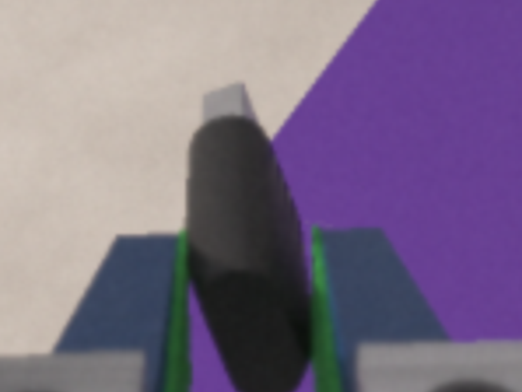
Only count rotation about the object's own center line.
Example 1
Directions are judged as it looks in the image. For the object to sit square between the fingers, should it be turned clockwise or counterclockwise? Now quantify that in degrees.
Clockwise, 19°
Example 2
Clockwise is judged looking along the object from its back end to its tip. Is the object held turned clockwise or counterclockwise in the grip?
Counterclockwise
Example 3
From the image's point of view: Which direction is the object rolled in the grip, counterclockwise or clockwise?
Counterclockwise
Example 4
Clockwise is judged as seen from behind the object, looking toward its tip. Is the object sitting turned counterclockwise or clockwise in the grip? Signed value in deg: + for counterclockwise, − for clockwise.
19
